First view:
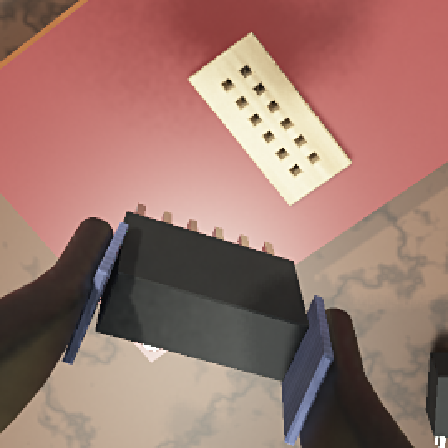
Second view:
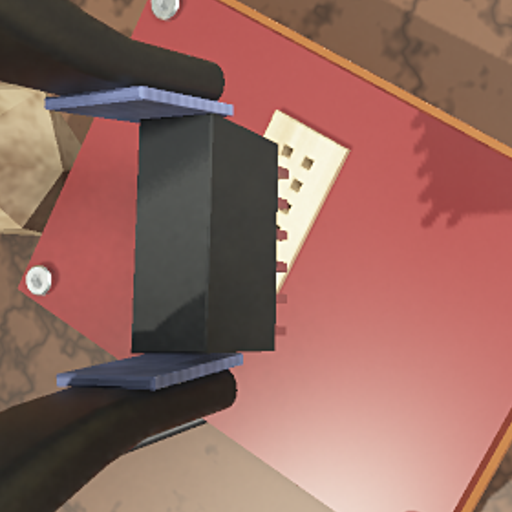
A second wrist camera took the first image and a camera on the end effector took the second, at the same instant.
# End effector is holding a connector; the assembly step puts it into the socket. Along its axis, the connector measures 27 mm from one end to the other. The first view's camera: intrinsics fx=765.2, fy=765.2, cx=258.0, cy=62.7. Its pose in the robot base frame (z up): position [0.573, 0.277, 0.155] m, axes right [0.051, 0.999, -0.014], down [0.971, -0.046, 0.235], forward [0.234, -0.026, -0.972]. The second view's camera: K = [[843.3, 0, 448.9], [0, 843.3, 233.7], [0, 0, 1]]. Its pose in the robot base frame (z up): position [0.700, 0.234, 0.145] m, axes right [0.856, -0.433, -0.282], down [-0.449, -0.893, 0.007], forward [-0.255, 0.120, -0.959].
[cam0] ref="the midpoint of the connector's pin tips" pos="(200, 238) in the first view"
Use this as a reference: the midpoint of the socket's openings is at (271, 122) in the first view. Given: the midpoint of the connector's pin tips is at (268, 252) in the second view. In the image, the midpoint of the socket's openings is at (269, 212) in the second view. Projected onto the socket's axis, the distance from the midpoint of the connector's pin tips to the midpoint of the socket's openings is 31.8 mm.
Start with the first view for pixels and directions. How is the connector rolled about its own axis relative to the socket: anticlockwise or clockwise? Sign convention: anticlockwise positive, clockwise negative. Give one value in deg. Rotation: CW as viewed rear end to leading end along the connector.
31.4

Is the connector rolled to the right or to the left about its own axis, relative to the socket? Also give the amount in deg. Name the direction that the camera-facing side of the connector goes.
Left, 31.4°

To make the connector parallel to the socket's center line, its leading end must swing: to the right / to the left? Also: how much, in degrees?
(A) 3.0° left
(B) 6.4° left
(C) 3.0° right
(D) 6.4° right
D

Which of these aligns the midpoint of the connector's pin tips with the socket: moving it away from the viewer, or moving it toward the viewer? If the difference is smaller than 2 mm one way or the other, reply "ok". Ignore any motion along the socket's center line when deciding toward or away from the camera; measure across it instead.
Toward

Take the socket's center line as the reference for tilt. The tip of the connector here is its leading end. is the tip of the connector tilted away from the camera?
no

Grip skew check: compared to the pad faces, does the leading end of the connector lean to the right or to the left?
Left

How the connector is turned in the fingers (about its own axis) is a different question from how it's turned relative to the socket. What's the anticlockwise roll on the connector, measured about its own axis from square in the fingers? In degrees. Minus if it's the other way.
0.3

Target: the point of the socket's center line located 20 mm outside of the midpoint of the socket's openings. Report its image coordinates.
(271, 153)

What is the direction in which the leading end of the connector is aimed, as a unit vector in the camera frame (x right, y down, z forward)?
[-0.09, -0.30, 0.95]

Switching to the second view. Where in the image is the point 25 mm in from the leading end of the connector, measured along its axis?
(181, 234)

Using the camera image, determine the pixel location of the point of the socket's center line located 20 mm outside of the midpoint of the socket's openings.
(215, 210)

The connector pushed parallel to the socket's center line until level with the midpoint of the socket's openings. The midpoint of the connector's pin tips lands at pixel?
(347, 247)

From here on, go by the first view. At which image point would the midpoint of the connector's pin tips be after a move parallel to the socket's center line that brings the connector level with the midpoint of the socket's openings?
(212, 175)

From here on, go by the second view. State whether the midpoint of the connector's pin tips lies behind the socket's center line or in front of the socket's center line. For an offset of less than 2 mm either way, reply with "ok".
In front

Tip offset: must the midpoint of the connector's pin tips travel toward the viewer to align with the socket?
No
